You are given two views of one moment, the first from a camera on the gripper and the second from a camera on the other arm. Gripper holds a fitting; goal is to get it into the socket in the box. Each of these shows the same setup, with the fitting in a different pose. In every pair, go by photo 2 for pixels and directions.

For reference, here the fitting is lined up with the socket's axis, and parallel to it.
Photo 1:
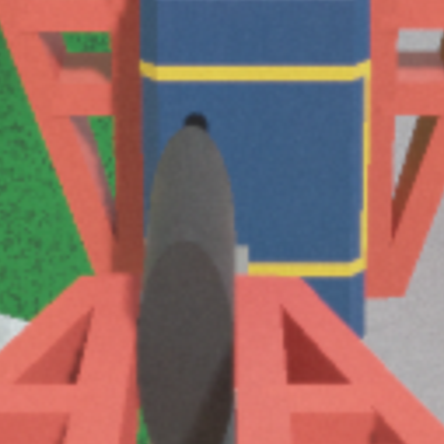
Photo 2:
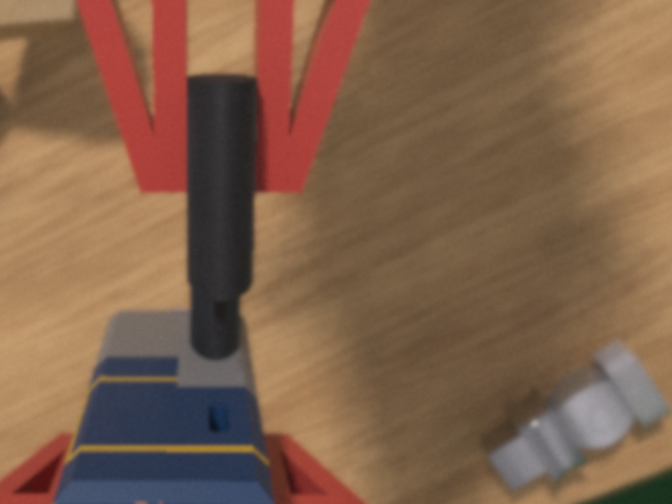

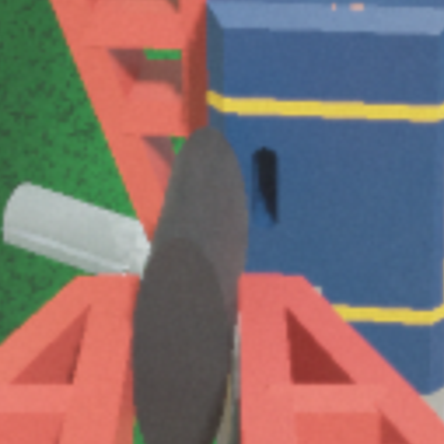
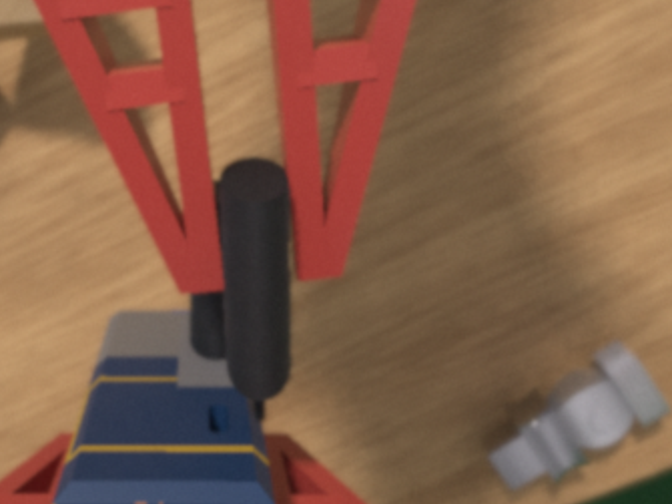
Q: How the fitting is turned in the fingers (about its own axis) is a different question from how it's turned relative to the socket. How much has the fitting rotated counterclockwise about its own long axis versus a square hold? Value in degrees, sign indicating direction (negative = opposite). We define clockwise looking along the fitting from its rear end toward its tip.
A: -2
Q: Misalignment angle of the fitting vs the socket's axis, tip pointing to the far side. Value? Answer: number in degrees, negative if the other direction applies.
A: 5
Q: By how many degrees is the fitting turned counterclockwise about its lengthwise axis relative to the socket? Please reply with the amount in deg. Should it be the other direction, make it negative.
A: -2
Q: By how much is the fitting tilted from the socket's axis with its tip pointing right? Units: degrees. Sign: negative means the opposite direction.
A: 2
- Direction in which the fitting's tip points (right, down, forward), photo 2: [0.05, 0.94, 0.34]

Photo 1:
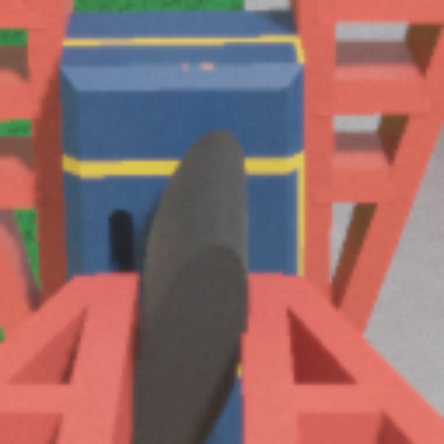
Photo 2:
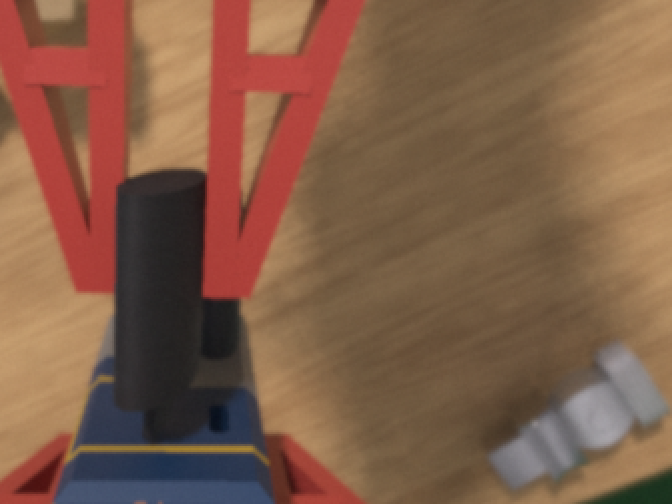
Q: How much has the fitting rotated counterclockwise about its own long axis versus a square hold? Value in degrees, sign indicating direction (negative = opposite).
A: -16
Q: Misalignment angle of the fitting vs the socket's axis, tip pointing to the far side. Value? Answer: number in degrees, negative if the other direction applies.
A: 0
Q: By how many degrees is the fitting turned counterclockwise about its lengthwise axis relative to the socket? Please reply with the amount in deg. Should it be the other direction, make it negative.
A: -16
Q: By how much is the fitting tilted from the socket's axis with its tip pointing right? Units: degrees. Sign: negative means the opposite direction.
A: -2
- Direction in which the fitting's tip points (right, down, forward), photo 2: [-0.03, 0.97, 0.25]

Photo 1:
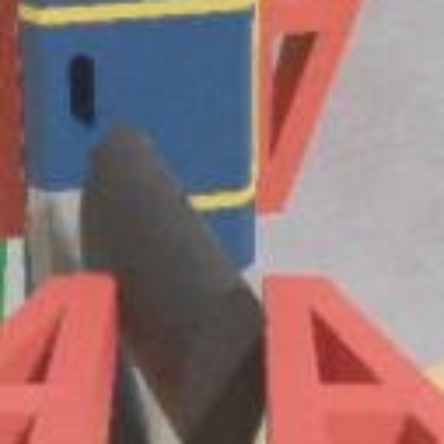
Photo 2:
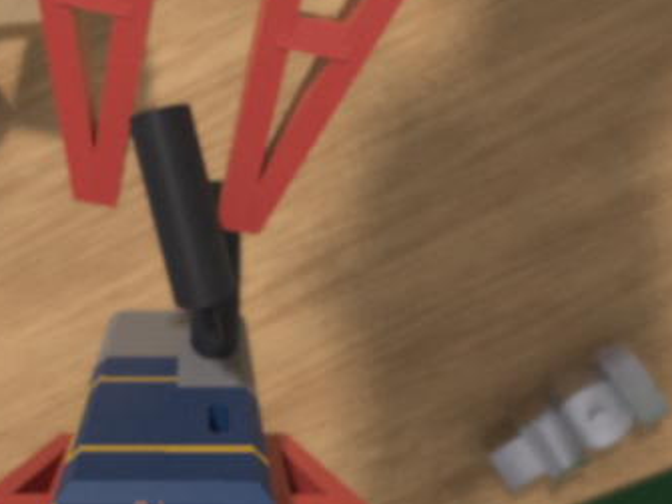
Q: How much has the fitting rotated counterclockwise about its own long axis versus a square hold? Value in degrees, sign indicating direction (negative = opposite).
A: -3
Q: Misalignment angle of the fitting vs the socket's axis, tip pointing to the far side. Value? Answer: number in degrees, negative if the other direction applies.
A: -8
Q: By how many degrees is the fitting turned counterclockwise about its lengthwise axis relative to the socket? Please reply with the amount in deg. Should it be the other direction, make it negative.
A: 0
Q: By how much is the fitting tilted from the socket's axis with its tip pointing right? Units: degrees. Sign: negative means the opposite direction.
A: 15
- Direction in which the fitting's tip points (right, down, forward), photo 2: [0.24, 0.96, 0.11]

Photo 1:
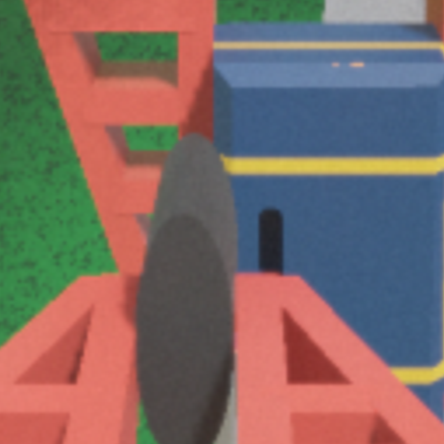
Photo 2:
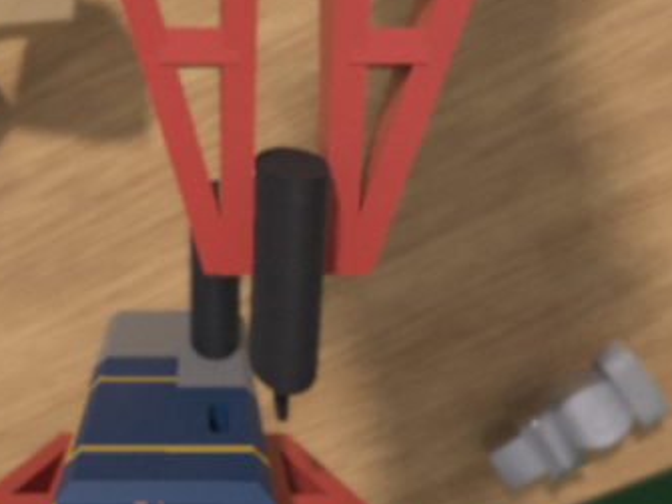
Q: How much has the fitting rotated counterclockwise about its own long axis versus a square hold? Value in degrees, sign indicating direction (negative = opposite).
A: 0
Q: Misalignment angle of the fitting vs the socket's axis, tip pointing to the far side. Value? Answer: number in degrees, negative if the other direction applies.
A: 2
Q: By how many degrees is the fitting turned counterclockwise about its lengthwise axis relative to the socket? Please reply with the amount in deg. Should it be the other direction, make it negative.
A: 0
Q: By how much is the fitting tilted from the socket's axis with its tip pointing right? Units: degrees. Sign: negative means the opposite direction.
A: -1
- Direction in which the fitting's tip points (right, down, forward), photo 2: [-0.02, 0.96, 0.29]

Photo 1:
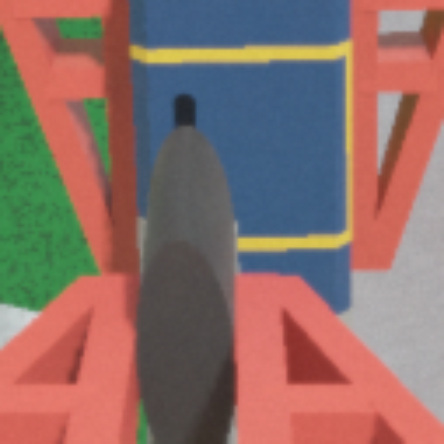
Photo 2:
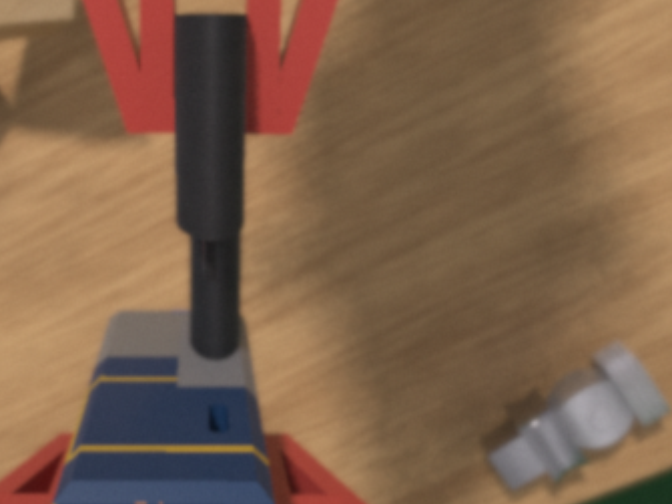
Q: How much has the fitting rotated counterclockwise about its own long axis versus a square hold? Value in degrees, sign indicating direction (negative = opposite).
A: 3
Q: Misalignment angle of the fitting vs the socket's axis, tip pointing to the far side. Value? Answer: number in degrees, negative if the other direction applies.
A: 0
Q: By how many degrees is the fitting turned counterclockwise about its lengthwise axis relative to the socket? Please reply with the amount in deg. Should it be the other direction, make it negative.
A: 2
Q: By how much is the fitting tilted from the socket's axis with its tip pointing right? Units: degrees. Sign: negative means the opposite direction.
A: 0
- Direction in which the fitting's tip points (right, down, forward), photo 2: [0.00, 0.97, 0.26]
